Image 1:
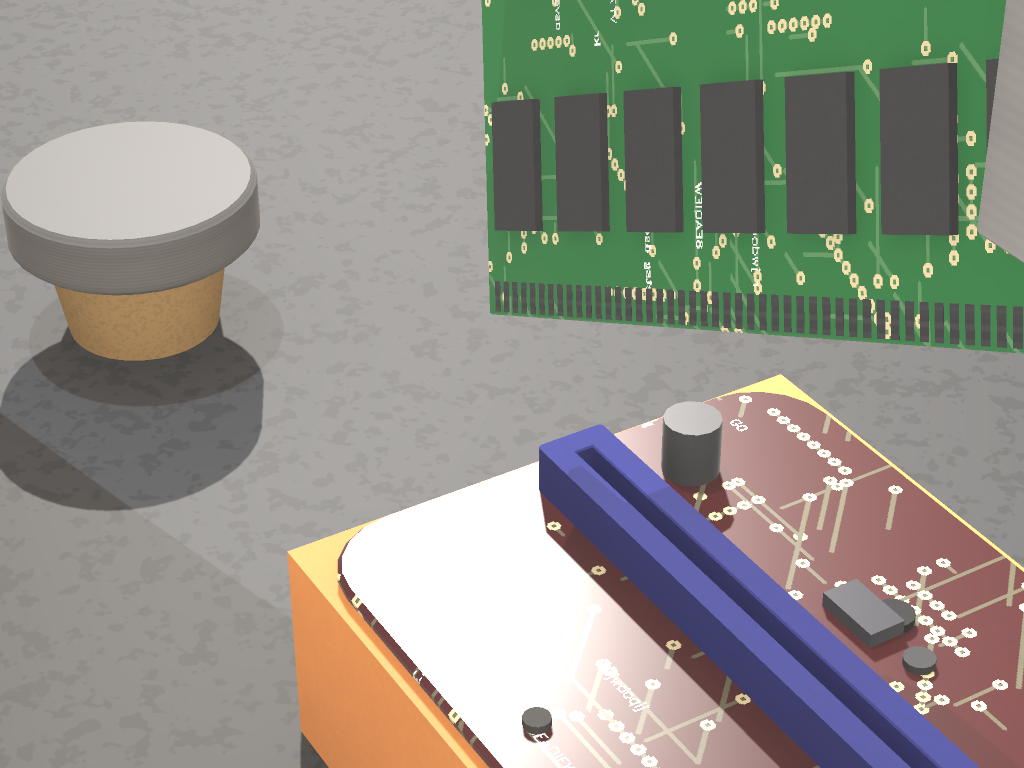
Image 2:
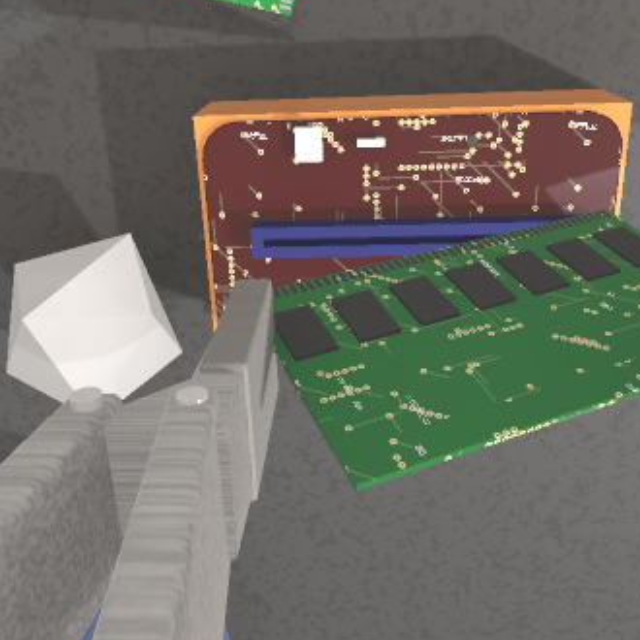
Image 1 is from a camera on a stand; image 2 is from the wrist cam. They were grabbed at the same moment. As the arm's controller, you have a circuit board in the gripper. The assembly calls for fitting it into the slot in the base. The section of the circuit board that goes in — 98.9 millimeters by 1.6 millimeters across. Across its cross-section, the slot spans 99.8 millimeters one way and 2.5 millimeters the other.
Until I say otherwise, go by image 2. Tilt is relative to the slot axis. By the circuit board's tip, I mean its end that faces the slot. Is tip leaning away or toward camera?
toward
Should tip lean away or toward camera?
away
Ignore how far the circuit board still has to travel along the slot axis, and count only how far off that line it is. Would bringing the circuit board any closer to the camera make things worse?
Yes
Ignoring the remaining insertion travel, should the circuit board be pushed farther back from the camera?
Yes.
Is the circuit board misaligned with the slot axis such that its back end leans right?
Yes
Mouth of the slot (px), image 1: (815,664)
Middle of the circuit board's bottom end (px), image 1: (742,332)
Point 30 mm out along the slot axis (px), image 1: (835,454)
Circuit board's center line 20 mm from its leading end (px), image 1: (738,131)
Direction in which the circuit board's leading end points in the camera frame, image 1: [0.03, 1.00, 0.09]
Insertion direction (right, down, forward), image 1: [0.00, 0.83, 0.56]
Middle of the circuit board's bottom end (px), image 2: (439,250)
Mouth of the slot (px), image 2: (423,240)
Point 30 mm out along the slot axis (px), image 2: (432,274)
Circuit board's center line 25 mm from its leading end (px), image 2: (500,308)
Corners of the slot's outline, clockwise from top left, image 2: (268,239), (583,232), (582,240), (268,247)
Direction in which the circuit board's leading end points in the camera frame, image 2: [-0.39, -0.54, 0.75]
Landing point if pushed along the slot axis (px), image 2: (422,195)
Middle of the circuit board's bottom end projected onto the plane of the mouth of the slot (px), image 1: (718,710)
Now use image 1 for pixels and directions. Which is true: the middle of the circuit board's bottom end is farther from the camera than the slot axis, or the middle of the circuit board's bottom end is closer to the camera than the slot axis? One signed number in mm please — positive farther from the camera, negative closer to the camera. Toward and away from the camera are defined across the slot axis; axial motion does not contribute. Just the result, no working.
-9.4
